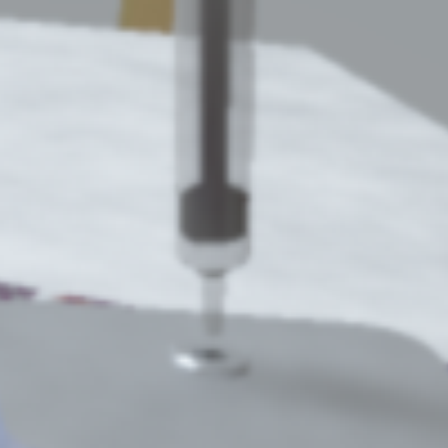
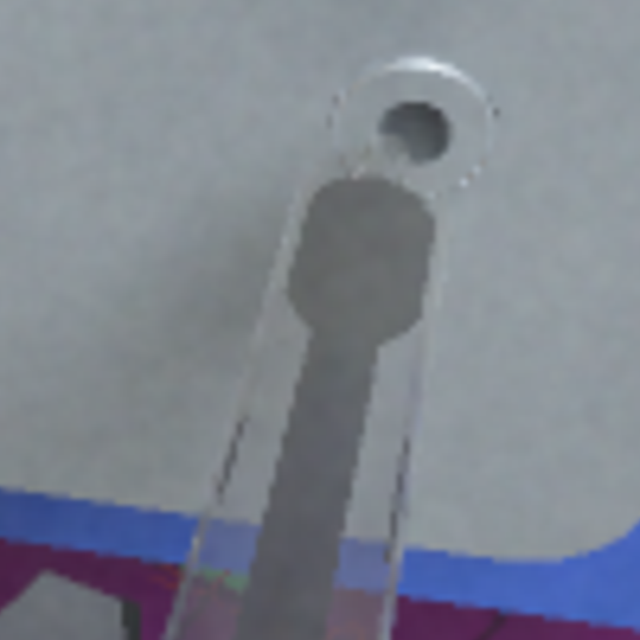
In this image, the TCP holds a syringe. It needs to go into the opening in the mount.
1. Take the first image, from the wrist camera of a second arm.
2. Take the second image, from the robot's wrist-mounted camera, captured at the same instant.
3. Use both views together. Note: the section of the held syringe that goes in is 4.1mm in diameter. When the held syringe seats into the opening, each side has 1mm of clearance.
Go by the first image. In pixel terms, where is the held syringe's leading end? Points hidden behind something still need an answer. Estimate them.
x=212, y=331
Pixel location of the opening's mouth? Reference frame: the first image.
x=211, y=354
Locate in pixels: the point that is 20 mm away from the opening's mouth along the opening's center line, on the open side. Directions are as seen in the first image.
x=228, y=234
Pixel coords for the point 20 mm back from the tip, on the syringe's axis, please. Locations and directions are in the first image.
x=213, y=214
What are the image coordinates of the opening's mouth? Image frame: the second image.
x=413, y=133
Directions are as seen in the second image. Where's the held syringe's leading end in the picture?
x=386, y=152
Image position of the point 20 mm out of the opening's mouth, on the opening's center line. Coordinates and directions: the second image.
x=420, y=281
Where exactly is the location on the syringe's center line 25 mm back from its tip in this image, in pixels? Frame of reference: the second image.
x=356, y=289
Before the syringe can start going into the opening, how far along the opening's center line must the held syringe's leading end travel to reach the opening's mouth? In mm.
5 mm
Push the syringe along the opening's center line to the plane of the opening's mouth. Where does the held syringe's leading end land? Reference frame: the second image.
x=385, y=120
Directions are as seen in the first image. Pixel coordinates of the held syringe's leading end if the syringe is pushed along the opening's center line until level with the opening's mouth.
x=208, y=359
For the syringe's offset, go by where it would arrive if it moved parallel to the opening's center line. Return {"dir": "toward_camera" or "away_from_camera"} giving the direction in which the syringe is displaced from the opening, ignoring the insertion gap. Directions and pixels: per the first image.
{"dir": "toward_camera"}
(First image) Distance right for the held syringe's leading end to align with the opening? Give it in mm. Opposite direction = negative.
0
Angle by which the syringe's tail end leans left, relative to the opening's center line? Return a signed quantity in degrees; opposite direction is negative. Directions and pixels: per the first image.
7
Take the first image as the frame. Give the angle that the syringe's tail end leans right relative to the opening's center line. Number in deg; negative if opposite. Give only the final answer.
-7
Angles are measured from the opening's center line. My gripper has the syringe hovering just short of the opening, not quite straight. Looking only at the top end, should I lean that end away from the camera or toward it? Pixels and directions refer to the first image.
Away from the camera.
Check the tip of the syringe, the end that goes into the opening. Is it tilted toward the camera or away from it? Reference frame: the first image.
Away from it
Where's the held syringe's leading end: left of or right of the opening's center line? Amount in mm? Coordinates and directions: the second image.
2 mm left
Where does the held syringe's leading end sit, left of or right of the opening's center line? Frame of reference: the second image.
Left
